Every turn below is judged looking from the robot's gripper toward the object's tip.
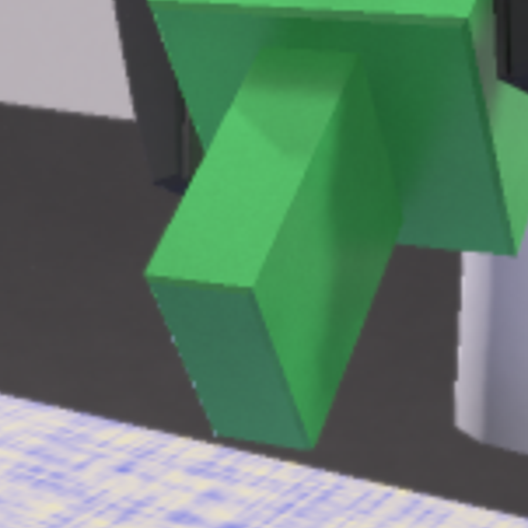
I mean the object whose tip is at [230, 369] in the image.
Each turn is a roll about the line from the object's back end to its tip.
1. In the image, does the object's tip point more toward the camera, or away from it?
toward

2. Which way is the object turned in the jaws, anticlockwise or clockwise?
anticlockwise
